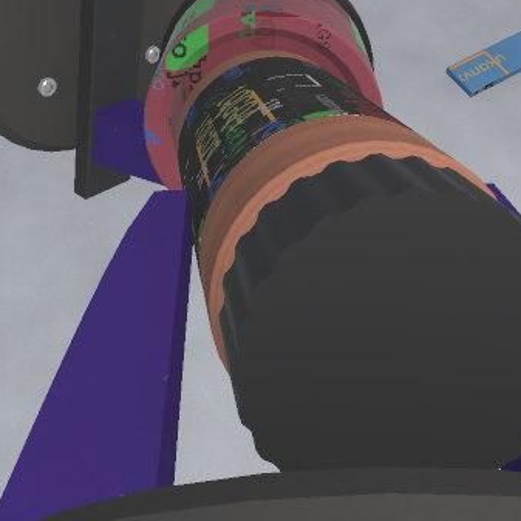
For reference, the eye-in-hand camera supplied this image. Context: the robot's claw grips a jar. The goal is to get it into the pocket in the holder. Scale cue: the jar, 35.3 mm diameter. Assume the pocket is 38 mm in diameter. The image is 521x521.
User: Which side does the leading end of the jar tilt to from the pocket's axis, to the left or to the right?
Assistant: Left
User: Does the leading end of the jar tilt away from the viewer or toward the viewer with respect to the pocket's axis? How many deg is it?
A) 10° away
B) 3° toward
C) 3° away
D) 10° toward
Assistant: A
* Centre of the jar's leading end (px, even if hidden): [265, 138]
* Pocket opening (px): [263, 130]
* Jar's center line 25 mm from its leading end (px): [288, 173]
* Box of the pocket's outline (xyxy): [169, 38, 358, 213]
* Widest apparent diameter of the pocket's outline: 189 px
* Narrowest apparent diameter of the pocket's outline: 174 px
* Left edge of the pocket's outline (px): [169, 126]
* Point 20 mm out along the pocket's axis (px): [262, 173]
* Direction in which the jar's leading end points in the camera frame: [-0.16, -0.25, 0.96]
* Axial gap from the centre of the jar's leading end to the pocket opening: 3.7 mm
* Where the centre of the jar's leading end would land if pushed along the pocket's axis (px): [265, 131]
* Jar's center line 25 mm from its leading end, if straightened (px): [263, 196]
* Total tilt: 13°
